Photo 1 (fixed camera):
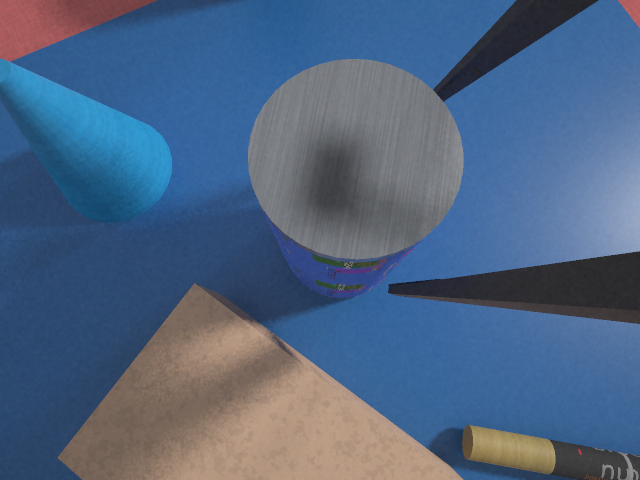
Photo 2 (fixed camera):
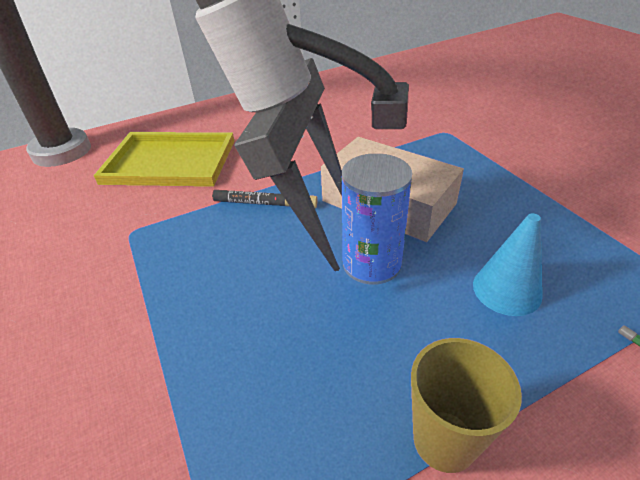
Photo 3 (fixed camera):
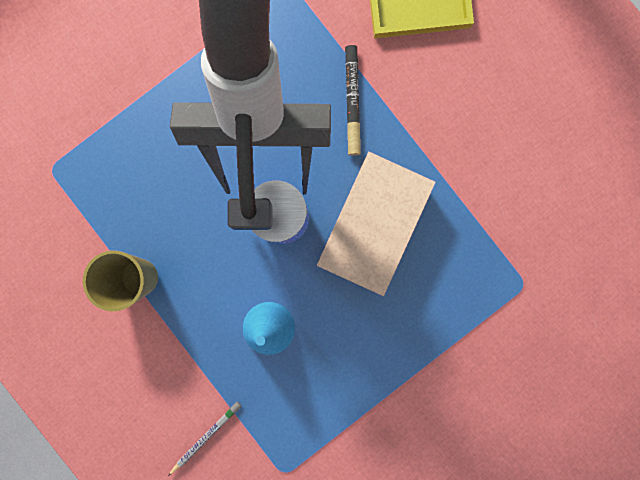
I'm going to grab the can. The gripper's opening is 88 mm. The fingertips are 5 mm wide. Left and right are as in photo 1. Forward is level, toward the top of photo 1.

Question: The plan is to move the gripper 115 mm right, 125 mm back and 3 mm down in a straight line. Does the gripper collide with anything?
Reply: No
